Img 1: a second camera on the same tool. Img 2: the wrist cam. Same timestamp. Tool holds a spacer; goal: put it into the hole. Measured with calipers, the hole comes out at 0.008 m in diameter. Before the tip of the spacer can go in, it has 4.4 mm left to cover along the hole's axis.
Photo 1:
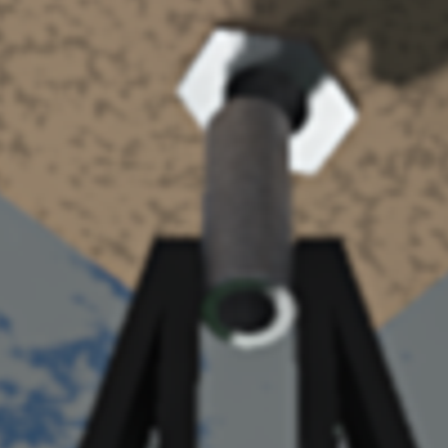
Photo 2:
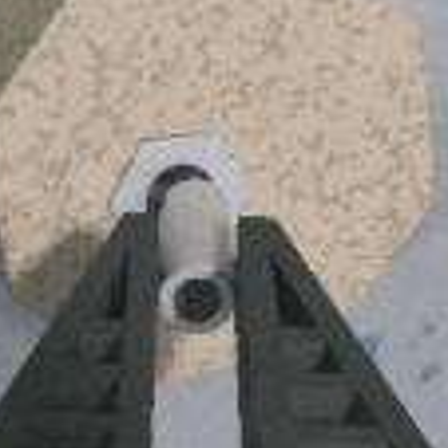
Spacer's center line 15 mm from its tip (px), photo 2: (196, 267)
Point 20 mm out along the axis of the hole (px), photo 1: (193, 253)
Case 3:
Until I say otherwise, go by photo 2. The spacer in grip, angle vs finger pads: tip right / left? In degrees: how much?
0 deg
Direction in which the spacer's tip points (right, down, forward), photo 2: [0.10, -0.40, 0.91]
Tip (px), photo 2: (195, 211)
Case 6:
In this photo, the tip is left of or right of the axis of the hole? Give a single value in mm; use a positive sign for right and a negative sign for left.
0.3
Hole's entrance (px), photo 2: (181, 198)
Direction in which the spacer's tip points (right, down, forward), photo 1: [0.00, -0.59, 0.81]
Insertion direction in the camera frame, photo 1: [0.29, -0.61, 0.74]
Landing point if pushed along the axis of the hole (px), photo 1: (262, 102)
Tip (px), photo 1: (247, 133)
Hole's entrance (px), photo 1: (266, 103)
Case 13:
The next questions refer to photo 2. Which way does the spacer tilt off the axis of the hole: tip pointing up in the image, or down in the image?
Up
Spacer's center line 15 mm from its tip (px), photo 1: (247, 245)
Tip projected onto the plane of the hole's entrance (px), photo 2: (183, 198)
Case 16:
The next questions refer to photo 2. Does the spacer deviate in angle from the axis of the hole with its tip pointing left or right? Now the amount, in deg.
17 deg right
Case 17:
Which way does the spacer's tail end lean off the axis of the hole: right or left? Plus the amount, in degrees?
17 deg left
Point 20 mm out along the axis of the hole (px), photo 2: (240, 260)
